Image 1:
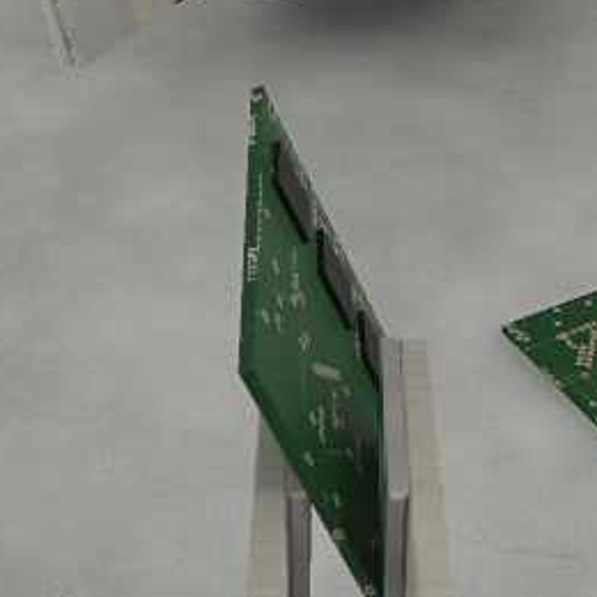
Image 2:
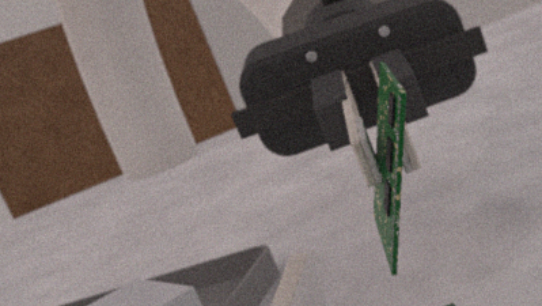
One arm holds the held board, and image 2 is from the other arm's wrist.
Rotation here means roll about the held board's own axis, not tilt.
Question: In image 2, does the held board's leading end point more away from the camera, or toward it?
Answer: Toward
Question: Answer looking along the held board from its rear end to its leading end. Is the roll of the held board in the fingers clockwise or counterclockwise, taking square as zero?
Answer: Counterclockwise
